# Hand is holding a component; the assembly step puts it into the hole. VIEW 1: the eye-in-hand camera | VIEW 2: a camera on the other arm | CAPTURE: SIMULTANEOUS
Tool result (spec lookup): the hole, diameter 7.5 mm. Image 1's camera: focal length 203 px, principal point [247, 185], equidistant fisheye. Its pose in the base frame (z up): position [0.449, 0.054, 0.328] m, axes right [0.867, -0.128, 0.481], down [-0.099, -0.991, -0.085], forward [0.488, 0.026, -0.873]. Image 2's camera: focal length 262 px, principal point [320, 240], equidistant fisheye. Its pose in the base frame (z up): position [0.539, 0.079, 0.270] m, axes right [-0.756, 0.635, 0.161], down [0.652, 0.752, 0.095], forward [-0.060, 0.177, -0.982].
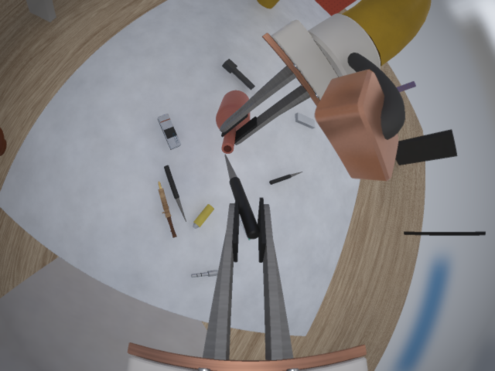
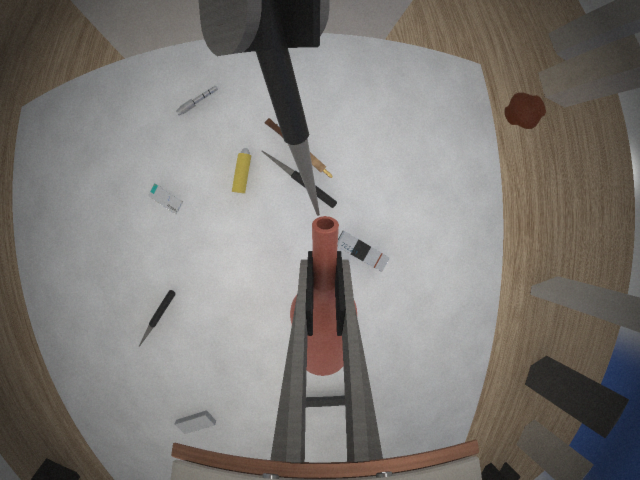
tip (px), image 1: [225, 154]
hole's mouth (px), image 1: [227, 148]
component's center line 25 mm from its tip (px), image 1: [230, 169]
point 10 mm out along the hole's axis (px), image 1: [226, 154]
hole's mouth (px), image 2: [325, 223]
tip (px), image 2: [318, 214]
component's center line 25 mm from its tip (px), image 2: [306, 171]
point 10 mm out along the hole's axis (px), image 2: [325, 204]
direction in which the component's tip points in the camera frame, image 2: [0.17, 0.56, 0.81]
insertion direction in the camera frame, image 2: [0.00, 0.74, 0.68]
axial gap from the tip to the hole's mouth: 0.3 mm
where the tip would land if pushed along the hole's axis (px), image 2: [318, 215]
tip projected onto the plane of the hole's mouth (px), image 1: [225, 154]
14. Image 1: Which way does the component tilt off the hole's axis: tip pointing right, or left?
left
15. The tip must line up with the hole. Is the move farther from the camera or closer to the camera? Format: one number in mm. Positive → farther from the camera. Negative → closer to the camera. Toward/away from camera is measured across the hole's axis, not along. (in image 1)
-6.7
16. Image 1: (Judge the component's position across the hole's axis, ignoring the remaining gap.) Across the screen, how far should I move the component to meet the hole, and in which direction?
1.2 mm to the right
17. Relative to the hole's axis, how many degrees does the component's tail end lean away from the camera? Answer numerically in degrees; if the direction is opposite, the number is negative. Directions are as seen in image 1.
-4.1
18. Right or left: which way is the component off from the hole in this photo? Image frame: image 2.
It's off to the left.
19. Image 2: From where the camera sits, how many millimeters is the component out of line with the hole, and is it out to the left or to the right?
3.1 mm, to the left
